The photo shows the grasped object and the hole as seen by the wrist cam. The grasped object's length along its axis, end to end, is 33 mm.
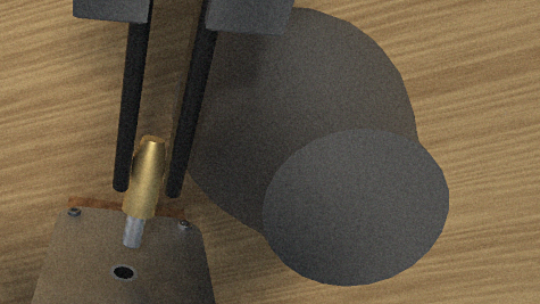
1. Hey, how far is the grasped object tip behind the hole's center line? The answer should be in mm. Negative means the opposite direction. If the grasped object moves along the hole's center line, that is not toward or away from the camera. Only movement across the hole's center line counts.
1.4
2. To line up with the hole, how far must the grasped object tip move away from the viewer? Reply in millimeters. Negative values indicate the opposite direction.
-1.4
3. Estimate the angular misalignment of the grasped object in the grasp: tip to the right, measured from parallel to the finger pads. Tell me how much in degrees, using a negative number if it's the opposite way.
-5
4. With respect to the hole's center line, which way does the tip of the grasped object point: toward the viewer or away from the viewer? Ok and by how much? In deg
toward, 4°
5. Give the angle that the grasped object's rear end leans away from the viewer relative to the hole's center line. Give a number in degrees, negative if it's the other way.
4
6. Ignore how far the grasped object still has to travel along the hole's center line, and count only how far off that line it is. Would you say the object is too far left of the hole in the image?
No
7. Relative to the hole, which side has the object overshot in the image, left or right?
Right
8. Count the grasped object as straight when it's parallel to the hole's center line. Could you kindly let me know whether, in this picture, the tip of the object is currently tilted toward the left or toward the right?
The tip is tilted toward the left.
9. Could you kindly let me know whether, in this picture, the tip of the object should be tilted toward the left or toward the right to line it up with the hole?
The tip should be tilted toward the right.
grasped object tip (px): (130, 245)
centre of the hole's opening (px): (123, 272)
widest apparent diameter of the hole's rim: 20 px
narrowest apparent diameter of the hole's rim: 12 px
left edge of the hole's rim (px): (113, 271)
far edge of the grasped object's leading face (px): (130, 242)
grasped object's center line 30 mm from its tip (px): (151, 149)
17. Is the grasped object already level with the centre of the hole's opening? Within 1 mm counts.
no
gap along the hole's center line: 8.6 mm
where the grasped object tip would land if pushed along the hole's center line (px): (127, 270)
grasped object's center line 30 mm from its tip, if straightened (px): (142, 150)
